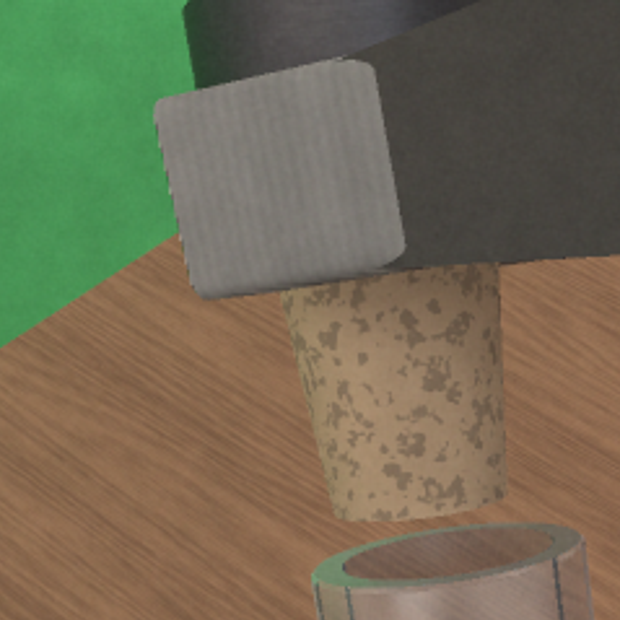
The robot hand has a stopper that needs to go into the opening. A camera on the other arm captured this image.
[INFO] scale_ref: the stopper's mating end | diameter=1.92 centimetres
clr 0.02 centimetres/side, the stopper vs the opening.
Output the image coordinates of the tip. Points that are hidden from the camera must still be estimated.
(421, 502)

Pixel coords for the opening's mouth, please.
(448, 552)

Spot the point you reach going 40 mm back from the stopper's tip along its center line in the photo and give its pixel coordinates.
(354, 28)

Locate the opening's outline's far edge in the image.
(445, 532)

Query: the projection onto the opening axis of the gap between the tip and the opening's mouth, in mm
5 mm

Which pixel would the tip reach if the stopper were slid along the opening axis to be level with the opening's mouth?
(429, 553)
